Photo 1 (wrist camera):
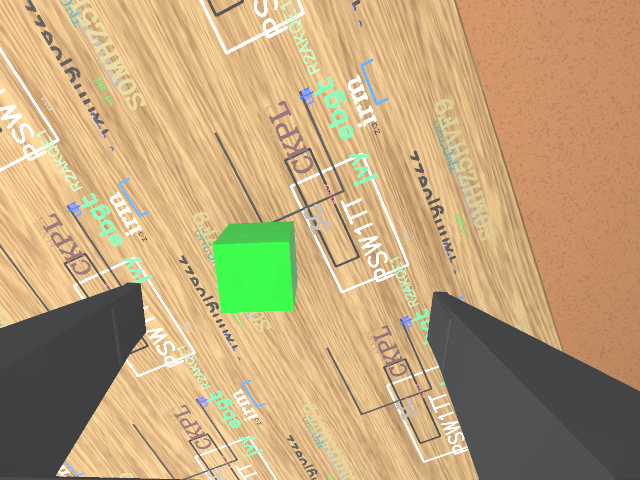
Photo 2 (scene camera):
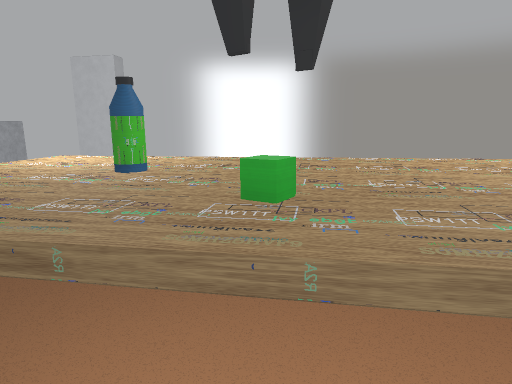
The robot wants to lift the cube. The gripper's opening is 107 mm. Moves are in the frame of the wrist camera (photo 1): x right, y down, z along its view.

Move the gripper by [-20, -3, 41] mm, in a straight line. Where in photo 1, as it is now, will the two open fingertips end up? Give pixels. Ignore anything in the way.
[139, 287] and [363, 293]

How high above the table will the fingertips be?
101 mm

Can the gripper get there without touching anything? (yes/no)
yes
